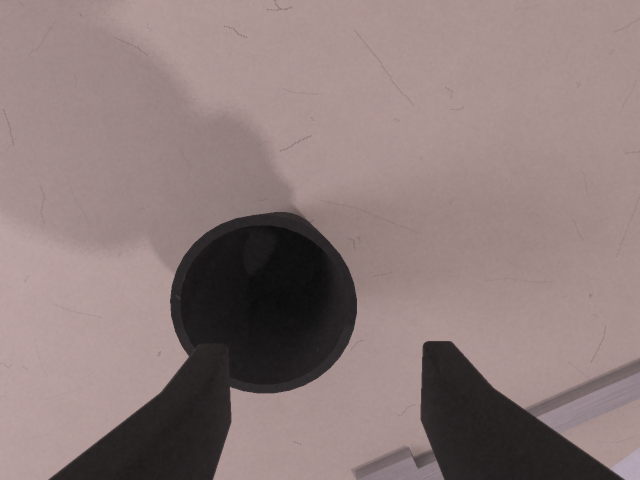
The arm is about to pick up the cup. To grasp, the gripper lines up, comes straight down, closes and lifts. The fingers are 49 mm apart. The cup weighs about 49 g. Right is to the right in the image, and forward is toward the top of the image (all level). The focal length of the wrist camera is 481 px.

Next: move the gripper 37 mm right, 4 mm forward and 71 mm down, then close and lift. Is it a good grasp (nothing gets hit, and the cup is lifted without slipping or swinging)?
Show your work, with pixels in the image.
Open fingertips: (353, 289) and (475, 288)
Their height above the table: 59 mm
Way in: a finger hits the cup at (346, 299).
Answer: No

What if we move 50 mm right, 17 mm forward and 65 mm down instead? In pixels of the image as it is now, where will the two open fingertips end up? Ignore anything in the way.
(389, 261) and (517, 259)

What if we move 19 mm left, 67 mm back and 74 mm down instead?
(220, 448) and (334, 446)

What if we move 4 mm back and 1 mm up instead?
(229, 402) and (421, 400)

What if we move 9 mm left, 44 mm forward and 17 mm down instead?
(201, 207) and (381, 205)

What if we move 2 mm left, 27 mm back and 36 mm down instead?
(246, 408) and (390, 406)

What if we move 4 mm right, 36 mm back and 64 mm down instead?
(272, 392) and (394, 390)

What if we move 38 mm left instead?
(79, 385) and (271, 383)

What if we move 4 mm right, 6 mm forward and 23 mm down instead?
(255, 331) and (418, 329)
